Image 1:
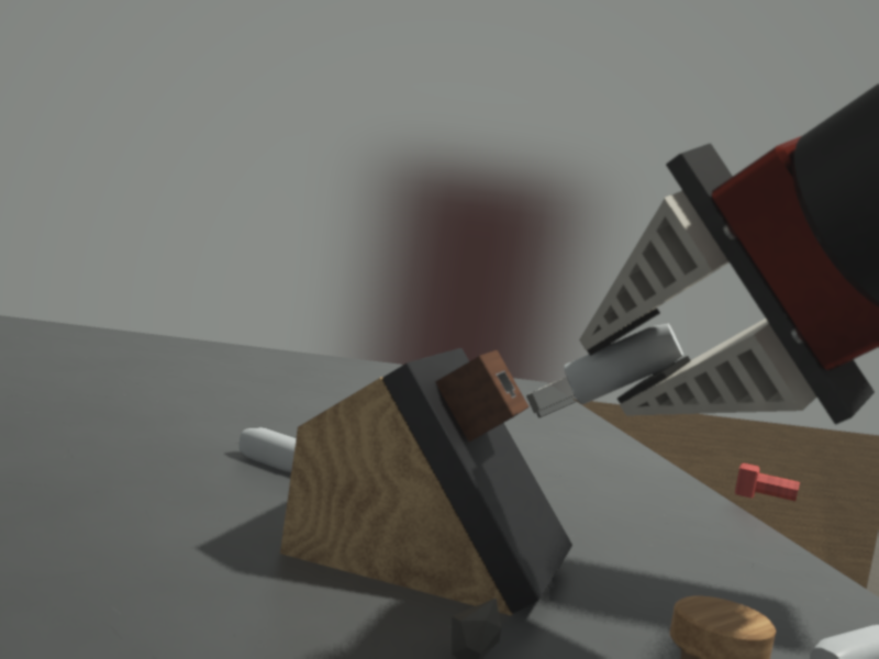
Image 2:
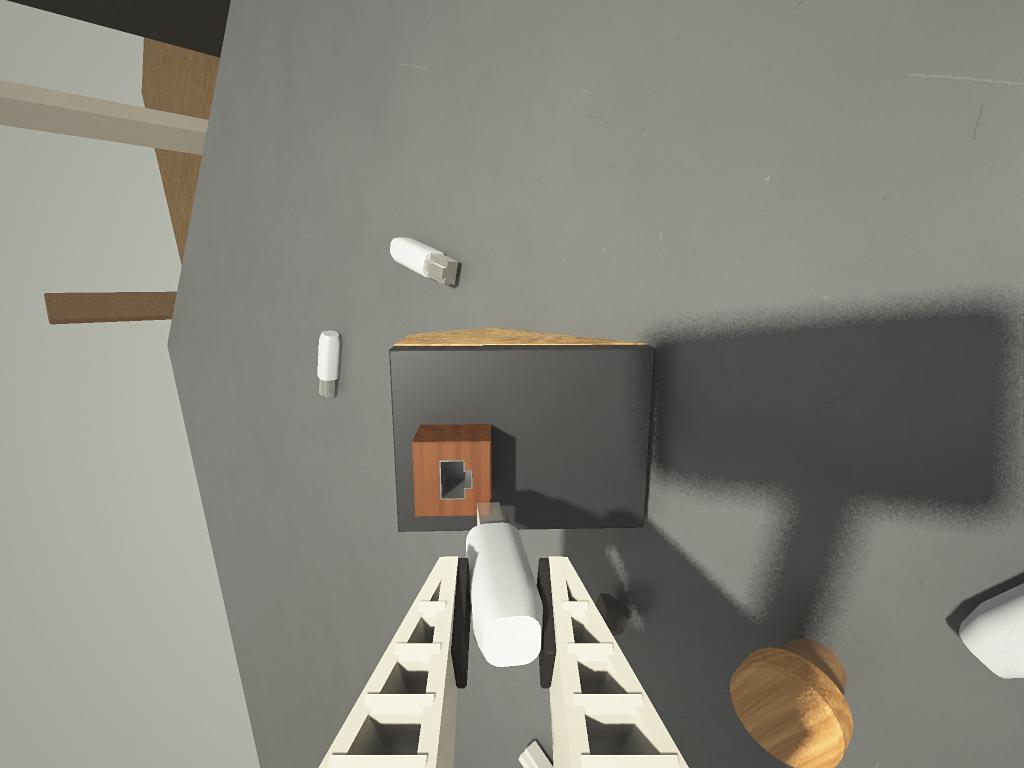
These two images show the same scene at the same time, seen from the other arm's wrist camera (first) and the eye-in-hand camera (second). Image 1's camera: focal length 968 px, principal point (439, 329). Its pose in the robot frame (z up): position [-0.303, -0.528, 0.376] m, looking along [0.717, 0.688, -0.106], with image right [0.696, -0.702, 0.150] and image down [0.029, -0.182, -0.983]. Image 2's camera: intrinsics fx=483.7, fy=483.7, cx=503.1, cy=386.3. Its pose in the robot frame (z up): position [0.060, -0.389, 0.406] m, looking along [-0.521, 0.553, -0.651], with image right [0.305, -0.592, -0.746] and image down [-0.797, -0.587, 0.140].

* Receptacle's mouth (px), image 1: (505, 382)
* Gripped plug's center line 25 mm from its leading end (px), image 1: (600, 372)
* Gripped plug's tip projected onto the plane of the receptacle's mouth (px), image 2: (487, 509)
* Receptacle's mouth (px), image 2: (452, 480)
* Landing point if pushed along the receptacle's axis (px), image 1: (514, 412)
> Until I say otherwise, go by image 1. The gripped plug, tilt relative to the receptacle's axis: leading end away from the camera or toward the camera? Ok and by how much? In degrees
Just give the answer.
Toward, 2 degrees
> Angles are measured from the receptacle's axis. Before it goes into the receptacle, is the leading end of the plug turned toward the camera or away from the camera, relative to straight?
toward
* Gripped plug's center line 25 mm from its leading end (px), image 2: (497, 566)
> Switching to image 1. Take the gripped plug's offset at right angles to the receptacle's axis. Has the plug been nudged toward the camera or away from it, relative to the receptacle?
Toward it
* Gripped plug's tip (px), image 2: (488, 520)
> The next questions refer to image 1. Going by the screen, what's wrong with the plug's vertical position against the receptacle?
It's low
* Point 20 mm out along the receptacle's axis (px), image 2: (447, 510)
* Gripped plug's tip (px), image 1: (532, 402)
